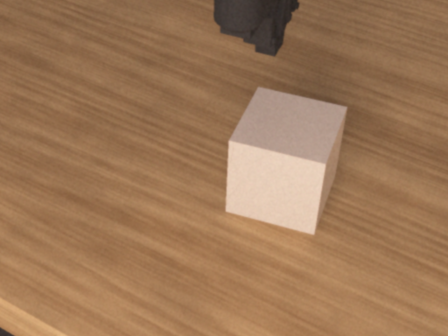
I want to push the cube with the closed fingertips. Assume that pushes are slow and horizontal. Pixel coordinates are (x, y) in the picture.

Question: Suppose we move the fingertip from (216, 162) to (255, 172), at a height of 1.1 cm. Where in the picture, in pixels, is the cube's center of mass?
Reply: (285, 159)

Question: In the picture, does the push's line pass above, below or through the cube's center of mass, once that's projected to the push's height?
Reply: Through it

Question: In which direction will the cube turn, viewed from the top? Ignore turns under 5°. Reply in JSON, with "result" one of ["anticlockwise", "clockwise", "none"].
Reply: {"result": "none"}
